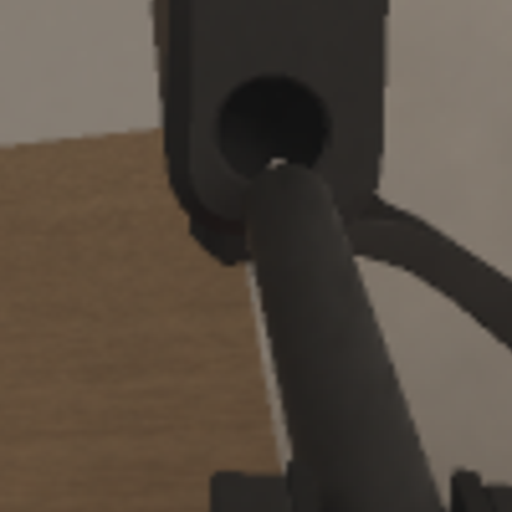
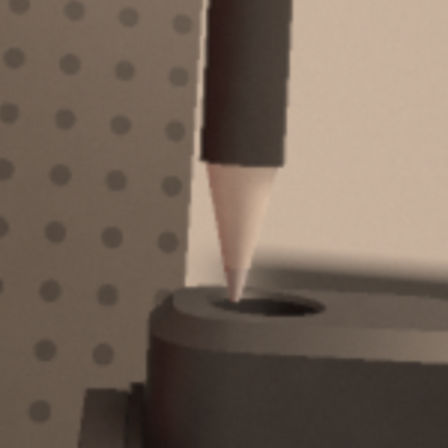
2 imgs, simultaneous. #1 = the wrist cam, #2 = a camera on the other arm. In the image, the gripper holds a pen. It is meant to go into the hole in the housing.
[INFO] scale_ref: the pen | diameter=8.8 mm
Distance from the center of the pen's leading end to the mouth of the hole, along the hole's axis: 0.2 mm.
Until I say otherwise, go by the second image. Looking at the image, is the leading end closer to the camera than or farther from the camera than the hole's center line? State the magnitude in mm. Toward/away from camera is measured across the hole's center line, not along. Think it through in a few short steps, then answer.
The second image: leading end at (234, 300), hole at (264, 303)
The first image: leading end at (275, 163), hole at (271, 133)
Let g be the gap along the axis, d the offset away from the second image's camera, and s the offset to the right in the second image
s ≈ -3.1 mm
In the second image it looks 0.0 mm out along the axis: 0.98 g + 0.2 d = 0.0
In the first image it looks -0.5 mm across the axis (right is positive): -0.92 d + 0.39 s = -0.5
Solving: g = 0.2 mm, d = -0.8 mm
So: 0.8 mm closer

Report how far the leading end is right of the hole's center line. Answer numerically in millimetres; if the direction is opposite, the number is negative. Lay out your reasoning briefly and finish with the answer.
Leading end at (234, 300), hole at (264, 303)
Gap along the axis ≈ 0.2 mm
Pushed straight in, it lands at (234, 302)
Its miss has a component of 30.3 px left
Scale that way ≈ 9.65 px/mm
Offset = 30.3 / 9.65 = 3.1 mm
So: -3.1
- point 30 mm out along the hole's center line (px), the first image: (299, 228)
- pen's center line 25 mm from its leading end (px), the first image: (298, 245)
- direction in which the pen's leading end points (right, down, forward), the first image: [0.05, -0.17, 0.98]
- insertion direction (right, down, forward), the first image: [0.05, -0.17, 0.98]
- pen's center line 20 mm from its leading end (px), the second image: (244, 109)
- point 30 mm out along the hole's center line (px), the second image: (279, 15)
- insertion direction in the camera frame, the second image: [-0.05, 1.00, 0.02]
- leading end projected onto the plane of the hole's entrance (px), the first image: (275, 163)

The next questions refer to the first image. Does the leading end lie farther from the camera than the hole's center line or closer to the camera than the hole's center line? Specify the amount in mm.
3.2 mm farther
